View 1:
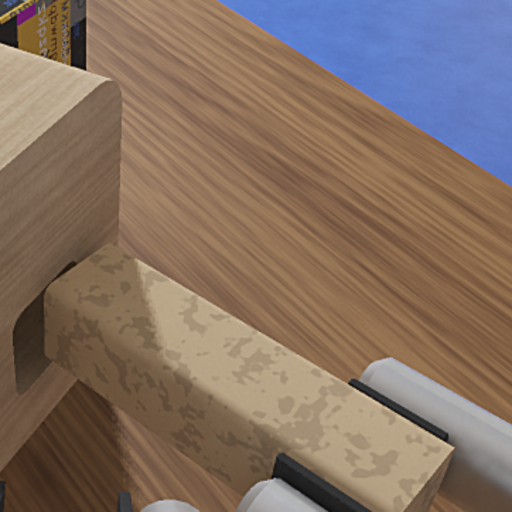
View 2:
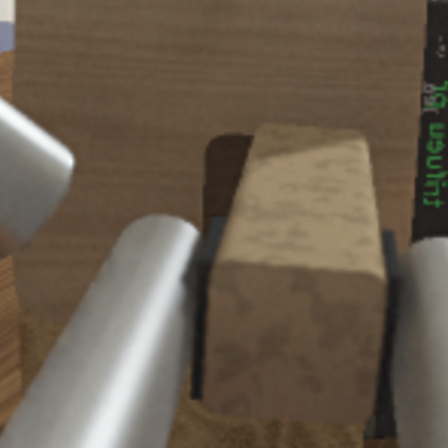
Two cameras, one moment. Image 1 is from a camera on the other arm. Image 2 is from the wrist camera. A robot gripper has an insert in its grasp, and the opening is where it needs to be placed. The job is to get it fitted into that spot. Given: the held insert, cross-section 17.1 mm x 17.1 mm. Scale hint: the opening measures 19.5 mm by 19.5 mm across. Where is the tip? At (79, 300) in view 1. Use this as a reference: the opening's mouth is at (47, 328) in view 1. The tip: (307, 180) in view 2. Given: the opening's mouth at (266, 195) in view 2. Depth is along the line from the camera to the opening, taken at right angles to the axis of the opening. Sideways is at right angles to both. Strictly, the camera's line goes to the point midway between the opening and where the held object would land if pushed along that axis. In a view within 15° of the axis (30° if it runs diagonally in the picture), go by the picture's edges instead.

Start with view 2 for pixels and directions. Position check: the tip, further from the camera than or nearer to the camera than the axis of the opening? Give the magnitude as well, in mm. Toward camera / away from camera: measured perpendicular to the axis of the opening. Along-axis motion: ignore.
nearer, 0.1 mm

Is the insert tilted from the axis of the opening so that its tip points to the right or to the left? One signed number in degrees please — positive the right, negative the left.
9

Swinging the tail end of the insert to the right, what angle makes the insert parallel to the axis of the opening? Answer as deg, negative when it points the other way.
9

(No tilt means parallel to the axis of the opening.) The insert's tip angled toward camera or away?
away

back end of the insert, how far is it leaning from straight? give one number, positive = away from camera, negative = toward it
-5°
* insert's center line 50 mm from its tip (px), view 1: (333, 466)
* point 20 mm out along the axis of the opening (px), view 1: (149, 376)
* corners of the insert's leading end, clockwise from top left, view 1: (43, 288), (113, 239), (110, 311), (44, 360)
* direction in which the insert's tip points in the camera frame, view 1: [-0.72, -0.45, 0.54]
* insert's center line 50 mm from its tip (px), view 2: (297, 300)
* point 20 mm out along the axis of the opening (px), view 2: (283, 236)
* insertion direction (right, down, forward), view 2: [-0.14, -0.07, 0.99]
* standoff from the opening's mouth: 2.7 mm
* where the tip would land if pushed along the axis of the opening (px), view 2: (304, 175)
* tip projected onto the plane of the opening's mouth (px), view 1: (65, 294)
